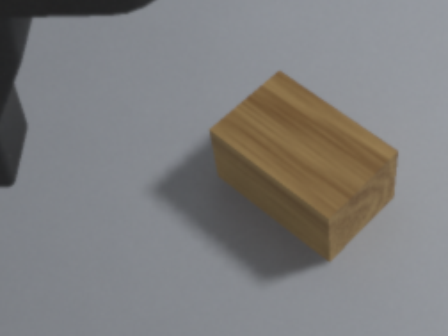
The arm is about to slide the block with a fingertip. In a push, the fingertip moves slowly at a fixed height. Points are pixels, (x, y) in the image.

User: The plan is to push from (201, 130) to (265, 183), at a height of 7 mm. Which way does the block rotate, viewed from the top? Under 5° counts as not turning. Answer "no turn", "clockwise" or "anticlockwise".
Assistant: anticlockwise
